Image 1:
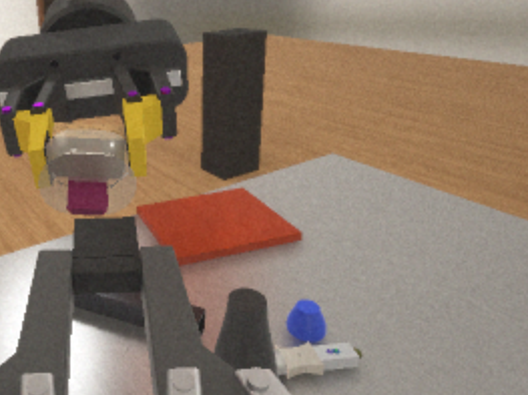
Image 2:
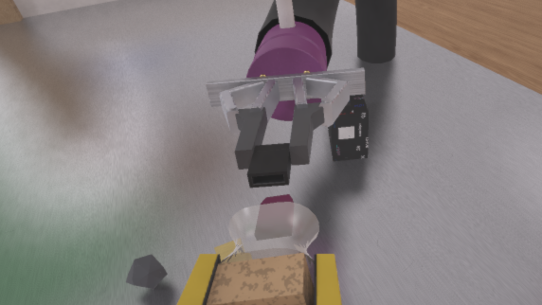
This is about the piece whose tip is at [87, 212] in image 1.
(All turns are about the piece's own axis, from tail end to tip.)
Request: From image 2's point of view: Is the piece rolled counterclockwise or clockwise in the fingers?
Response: counterclockwise
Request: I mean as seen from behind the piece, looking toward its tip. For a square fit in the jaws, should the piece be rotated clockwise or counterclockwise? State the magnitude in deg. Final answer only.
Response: clockwise, 10.5 deg
